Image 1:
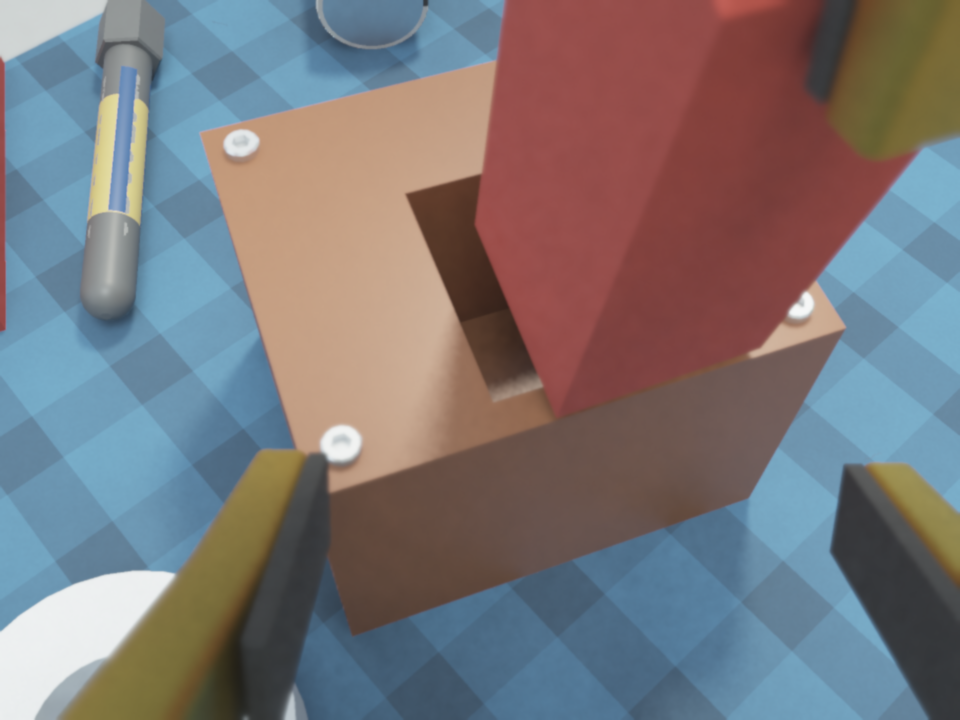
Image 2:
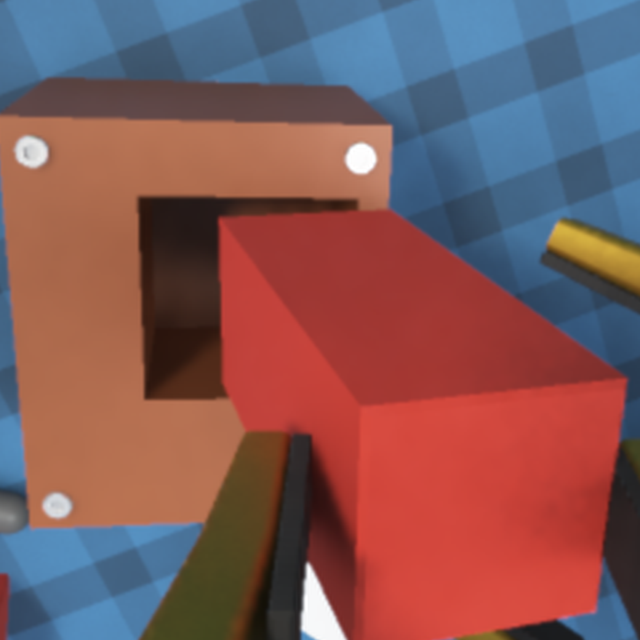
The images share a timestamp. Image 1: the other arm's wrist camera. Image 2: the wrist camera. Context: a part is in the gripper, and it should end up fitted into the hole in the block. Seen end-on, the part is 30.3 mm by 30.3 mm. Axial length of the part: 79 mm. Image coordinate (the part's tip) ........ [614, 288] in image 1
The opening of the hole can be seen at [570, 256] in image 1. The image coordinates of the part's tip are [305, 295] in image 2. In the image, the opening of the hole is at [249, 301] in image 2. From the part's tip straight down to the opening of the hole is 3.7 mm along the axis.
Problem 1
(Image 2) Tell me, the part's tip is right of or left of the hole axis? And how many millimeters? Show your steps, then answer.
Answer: Tip at [305, 295], hole at [249, 301]
Gap along the axis ≈ 3.7 mm
Pushed straight in, it lands at [303, 289]
Its miss has a component of 55.2 px right
Scale that way ≈ 5.56 px/mm
Offset = 55.2 / 5.56 = 9.9 mm
Answer: right, 9.9 mm
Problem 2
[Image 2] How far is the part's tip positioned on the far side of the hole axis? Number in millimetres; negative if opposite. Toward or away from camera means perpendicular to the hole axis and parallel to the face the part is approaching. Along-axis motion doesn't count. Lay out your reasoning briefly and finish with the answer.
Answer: Image 2: tip at [305, 295], hole at [249, 301]
Image 1: tip at [614, 288], hole at [570, 256]
Let g be the gap along the axis, d the offset away from image 2's camera, and s the offset to the right in image 2
s ≈ 9.9 mm
In image 2 it looks 0.1 mm out along the axis: 0.32 g + 0.94 d - 0.08 s = 0.1
In image 1 it looks -3.5 mm out along the axis: 0.61 g - 0.52 d - 0.6 s = -3.5
Solving: g = 3.7 mm, d = -0.3 mm
Answer: -0.3
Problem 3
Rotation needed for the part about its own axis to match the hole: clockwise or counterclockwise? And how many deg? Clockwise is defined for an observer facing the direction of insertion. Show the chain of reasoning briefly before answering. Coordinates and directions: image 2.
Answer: Across its tip, its midline runs from [225, 301] to [381, 290]
Matched to the hole, that would run from [225, 300] to [381, 291]
So it's rolled about 1° counterclockwise
Answer: clockwise, 1°
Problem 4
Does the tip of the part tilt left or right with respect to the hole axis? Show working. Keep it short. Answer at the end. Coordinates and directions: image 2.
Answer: Tip at [305, 295]
50 mm back along its center line: [401, 412]
If it were straight, that would be at [338, 413]
The difference has a component of 62.1 px right
At about 7.52 px/mm, that's 62.1 / 7.52 = 8.3 mm
Its back end leans asin(8.3 / 50) = 10° that way, so its tip points left
Answer: left
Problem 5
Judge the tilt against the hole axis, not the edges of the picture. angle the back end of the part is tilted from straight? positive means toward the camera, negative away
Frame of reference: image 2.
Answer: -2°
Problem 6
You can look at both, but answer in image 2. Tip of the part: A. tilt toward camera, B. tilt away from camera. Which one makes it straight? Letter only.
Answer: B
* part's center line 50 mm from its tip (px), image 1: [713, 57]
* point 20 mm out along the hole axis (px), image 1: [584, 162]
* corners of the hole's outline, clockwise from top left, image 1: [404, 193], [635, 132], [747, 323], [493, 402]
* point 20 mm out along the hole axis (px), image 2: [254, 340]
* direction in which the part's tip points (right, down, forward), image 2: [-0.31, -0.36, 0.88]
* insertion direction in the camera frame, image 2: [-0.14, -0.36, 0.92]
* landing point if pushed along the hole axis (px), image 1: [611, 303]
